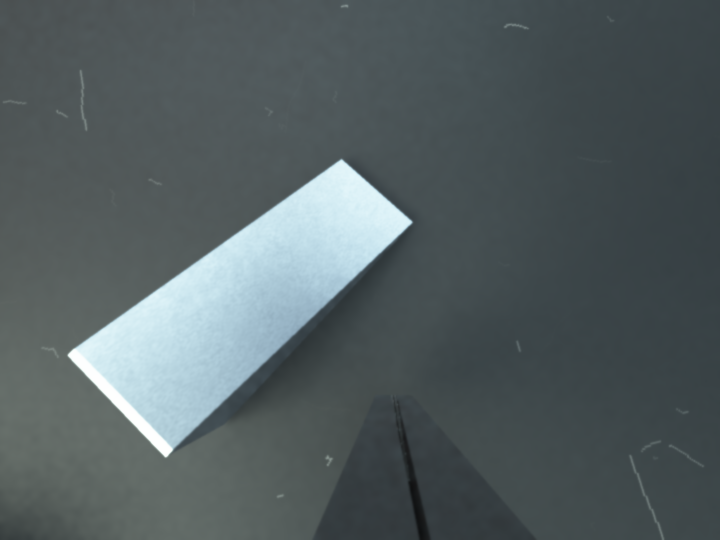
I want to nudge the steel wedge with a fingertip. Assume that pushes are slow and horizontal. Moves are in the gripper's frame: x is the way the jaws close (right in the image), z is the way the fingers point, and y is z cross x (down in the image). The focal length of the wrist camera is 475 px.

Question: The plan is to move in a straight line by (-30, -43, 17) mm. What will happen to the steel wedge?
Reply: It slides, and turns counterclockwise by about 35° (seen from above).

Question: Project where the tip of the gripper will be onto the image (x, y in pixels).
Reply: (291, 247)

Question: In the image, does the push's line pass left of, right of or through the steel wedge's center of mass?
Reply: Right of it
